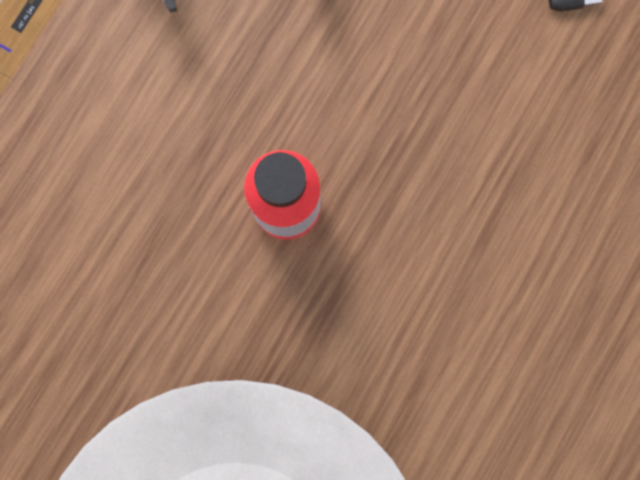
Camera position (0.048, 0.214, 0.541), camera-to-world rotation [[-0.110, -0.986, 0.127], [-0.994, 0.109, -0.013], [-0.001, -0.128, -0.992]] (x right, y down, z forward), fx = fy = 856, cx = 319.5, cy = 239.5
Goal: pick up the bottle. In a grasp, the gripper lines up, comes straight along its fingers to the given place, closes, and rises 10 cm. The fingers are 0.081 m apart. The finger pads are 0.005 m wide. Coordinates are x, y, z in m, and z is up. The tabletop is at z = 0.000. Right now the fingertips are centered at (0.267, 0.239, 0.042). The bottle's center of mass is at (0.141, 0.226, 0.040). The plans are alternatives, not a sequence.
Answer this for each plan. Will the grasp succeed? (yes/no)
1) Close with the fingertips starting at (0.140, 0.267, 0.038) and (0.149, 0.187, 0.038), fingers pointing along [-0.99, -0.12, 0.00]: yes
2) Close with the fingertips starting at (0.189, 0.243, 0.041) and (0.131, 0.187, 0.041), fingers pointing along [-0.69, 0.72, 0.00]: no
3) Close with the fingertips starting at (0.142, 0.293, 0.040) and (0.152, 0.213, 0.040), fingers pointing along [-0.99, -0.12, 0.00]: no
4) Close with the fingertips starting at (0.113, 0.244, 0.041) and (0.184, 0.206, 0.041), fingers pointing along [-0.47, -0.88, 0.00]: yes
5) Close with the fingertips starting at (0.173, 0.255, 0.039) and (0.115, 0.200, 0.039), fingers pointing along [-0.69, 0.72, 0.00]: yes
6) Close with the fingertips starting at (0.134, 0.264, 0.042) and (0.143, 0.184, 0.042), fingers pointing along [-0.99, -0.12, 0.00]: yes
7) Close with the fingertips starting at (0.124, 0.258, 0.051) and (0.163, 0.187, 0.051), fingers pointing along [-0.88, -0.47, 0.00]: yes
